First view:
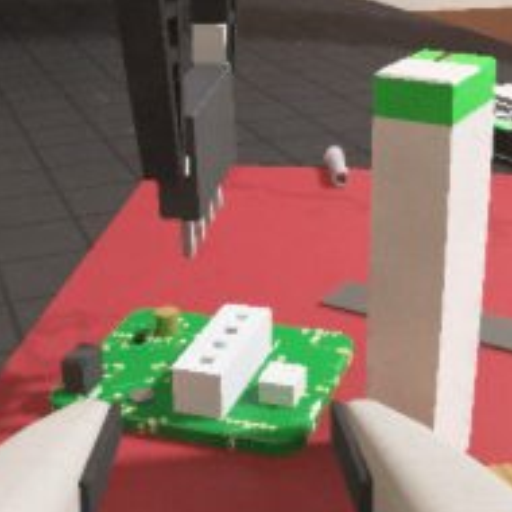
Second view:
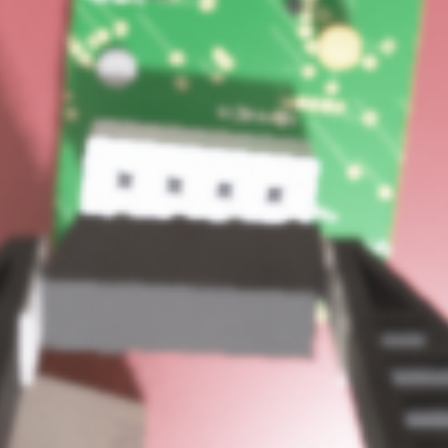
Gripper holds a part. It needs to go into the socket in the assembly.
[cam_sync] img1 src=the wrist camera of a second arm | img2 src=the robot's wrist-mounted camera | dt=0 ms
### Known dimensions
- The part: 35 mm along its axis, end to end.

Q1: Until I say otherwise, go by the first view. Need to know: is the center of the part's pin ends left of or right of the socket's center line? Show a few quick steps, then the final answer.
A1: Leading end at [203, 229], socket at [223, 336]
Gap along the axis ≈ 26.9 mm
Pushed straight in, it lands at [207, 333]
Its miss has a component of 16.0 px left
Scale that way ≈ 4.16 px/mm
Offset = 16.0 / 4.16 = 3.8 mm
Final answer: Left
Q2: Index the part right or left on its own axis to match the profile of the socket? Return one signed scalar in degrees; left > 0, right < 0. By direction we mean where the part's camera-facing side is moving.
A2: 6
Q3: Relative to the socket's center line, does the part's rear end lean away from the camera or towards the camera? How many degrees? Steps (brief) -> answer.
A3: If it were straight, the part would be seen about 69° from end-on
It's seen about 62° from end-on
Its rear end leans 69 - 62 = 7° towards the camera, so its leading end points away from the camera
Final answer: Towards, 7 deg
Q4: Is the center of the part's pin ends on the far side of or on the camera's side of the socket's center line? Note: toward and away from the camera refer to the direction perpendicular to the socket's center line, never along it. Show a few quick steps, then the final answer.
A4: The first view: leading end at [203, 229], socket at [223, 336]
The second view: leading end at [207, 219], socket at [199, 187]
Let g be the gap along the axis, d the offset away from the first view's camera, and s the offset to the right in the first view
s ≈ -3.9 mm
In the first view it looks 24.9 mm out along the axis: 0.89 g + 0.45 d = 24.9
In the second view it looks 1.0 mm across the axis (right is positive): 0.97 d + 0.24 s = 1.0
Solving: g = 27.0 mm, d = 2.0 mm
Final answer: Far side
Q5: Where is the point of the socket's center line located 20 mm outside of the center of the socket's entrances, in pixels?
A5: [221, 259]
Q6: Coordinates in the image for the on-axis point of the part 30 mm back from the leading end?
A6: [195, 108]
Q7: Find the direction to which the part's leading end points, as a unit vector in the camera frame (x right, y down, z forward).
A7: [0.05, 0.86, 0.51]
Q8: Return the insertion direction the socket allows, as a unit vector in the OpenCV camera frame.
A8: [0.03, 0.91, 0.40]
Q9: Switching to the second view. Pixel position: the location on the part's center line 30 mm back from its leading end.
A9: [180, 304]
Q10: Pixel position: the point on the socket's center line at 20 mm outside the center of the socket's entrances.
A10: [200, 230]
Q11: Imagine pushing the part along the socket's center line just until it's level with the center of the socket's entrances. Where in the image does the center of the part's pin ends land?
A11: [205, 161]
